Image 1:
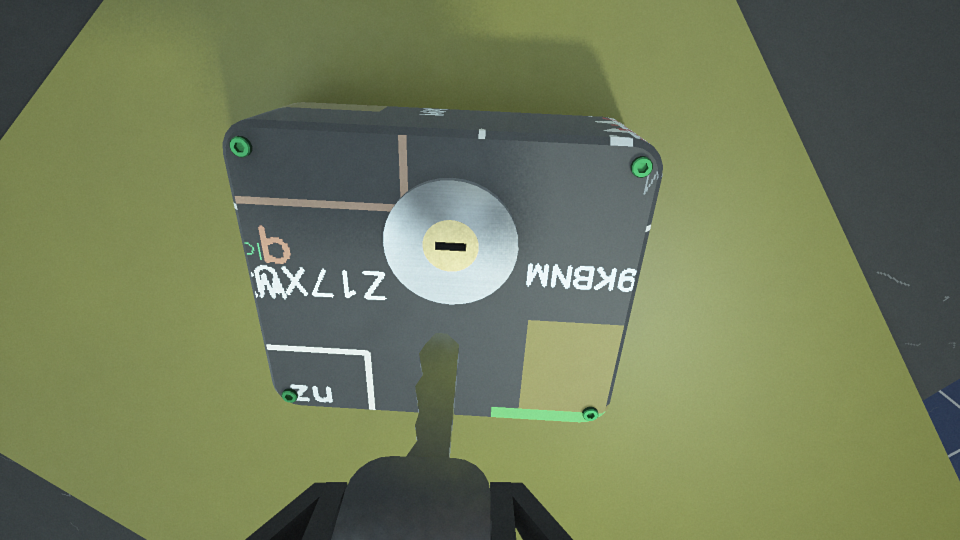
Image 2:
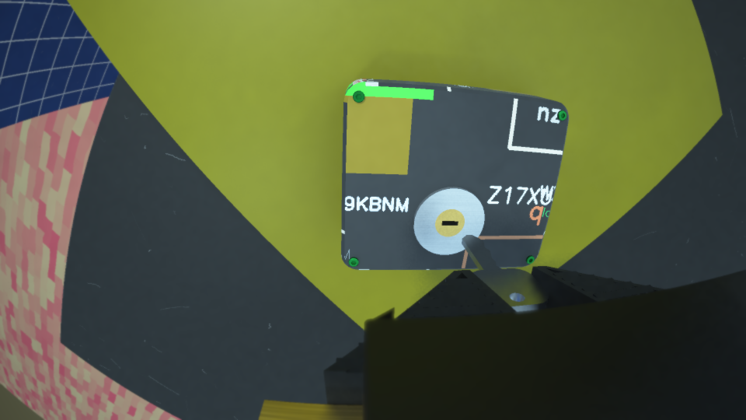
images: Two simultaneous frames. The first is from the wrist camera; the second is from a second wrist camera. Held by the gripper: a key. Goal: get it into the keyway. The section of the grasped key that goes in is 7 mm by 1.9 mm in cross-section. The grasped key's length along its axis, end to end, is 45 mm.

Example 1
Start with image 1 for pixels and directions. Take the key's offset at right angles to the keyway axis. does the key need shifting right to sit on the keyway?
no
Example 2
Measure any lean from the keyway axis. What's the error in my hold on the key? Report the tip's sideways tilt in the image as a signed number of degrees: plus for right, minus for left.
-2°
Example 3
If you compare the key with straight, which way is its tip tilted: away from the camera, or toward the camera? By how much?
Toward the camera, 5 degrees
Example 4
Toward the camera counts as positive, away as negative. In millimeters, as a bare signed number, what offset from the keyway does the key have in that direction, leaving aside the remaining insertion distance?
-6.8
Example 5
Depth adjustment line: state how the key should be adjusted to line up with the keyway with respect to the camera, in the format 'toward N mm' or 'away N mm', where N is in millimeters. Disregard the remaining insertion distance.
toward 6.8 mm
